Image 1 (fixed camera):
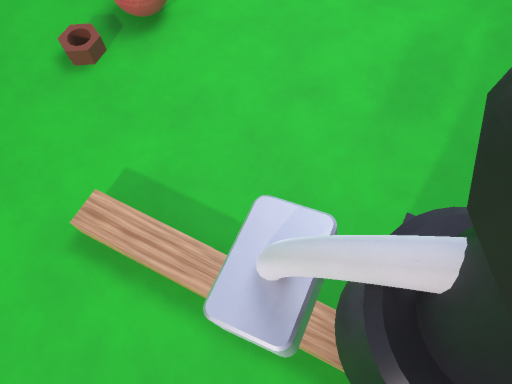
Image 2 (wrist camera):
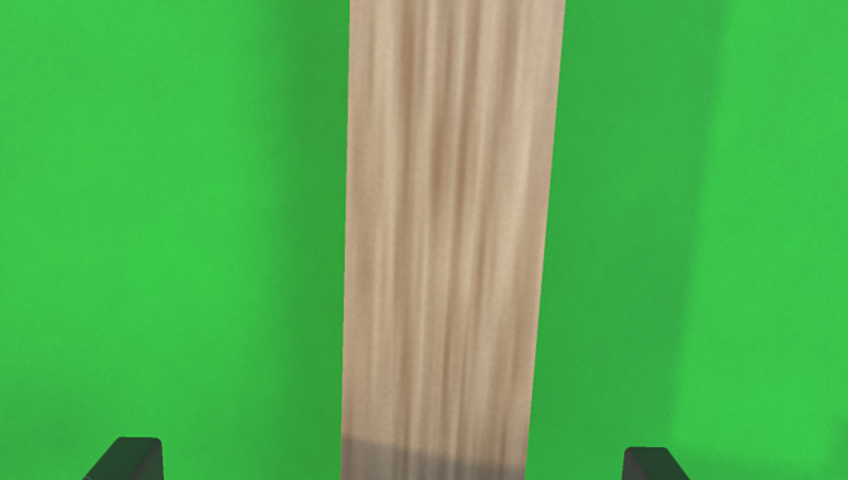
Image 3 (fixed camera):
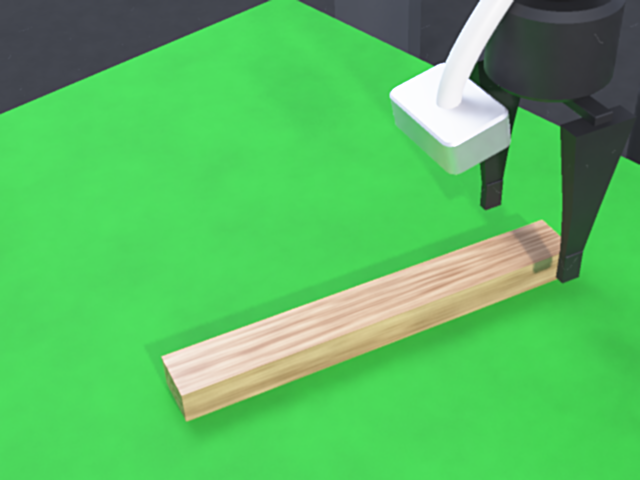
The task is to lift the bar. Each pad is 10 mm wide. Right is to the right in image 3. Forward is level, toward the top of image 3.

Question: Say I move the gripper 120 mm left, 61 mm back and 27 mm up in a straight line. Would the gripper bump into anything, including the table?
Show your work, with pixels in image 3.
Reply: Path of the gripper's tip: (527, 239) to (338, 276)
Height above the table: 34 mm to 61 mm
Nothing is in the way.
Answer: No
